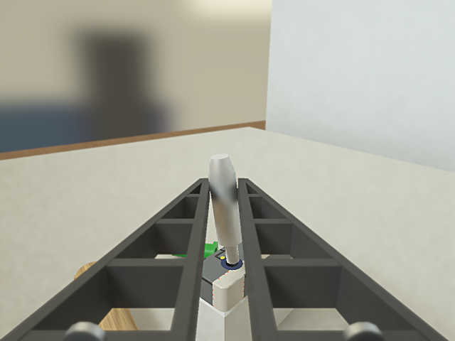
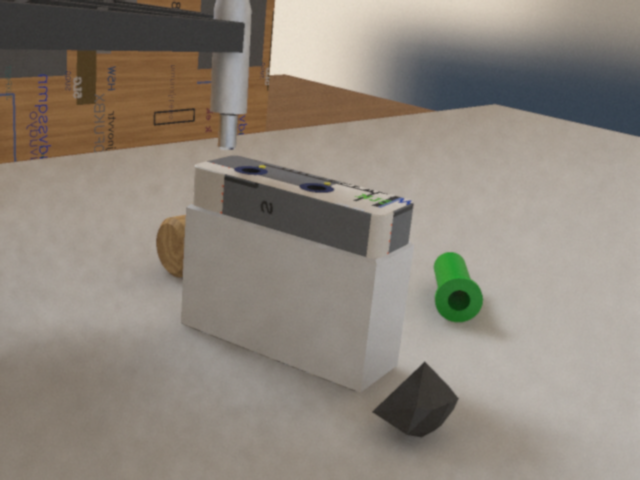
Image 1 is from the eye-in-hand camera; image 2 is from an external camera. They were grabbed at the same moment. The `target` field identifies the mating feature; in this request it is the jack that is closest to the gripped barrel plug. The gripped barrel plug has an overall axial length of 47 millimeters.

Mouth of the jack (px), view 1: [231, 263]
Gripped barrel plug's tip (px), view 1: [233, 261]
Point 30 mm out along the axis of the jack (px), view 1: [232, 203]
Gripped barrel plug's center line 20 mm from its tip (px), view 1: [227, 220]
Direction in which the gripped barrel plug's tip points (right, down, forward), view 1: [0.12, 0.94, 0.33]
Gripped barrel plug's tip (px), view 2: [226, 149]
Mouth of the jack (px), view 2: [251, 170]
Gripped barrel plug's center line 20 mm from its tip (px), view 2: [229, 81]
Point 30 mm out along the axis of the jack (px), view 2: [258, 70]
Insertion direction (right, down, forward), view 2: [-0.09, 0.94, 0.32]
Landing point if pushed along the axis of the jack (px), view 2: [225, 169]
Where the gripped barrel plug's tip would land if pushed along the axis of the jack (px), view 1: [232, 273]
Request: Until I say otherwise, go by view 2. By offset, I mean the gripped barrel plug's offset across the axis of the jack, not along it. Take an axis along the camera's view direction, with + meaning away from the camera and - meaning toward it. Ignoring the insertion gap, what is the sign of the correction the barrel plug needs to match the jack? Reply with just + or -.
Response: +
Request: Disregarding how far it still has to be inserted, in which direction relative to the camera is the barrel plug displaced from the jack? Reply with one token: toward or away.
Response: toward
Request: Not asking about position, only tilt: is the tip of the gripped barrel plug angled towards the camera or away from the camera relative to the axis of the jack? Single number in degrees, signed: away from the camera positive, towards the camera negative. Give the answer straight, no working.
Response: -7
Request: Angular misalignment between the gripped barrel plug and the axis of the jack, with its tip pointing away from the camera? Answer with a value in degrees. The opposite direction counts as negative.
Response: -7
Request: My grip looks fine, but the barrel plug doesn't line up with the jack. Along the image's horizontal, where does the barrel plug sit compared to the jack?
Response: To the left of it.
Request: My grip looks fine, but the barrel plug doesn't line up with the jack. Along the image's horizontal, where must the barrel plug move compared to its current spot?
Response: To the right of it.
